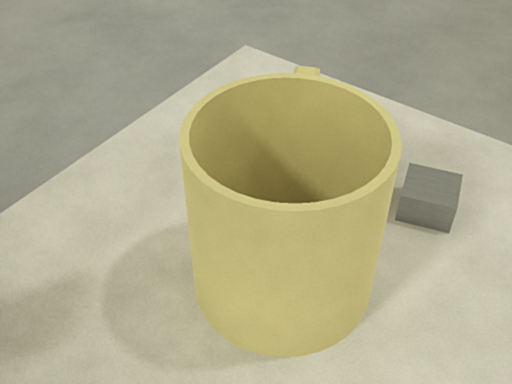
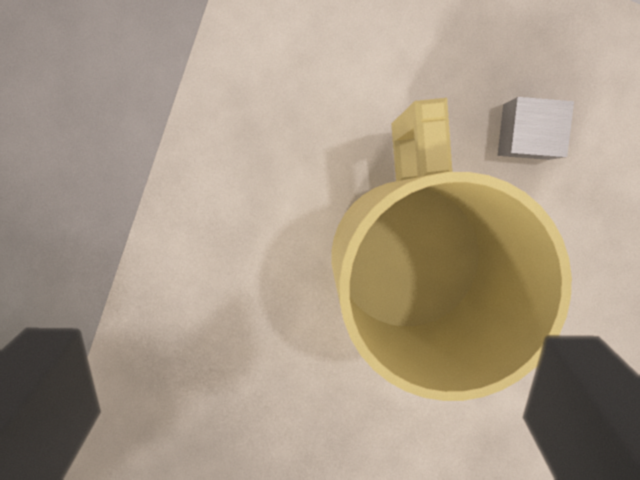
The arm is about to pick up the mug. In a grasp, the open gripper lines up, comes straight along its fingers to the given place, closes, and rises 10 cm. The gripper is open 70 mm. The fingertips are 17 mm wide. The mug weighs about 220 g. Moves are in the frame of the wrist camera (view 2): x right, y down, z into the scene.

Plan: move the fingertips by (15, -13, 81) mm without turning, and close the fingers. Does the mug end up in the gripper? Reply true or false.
false

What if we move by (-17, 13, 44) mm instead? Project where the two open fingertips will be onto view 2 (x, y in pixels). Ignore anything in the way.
(111, 375) and (386, 379)

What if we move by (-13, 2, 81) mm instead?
(173, 309) and (383, 312)
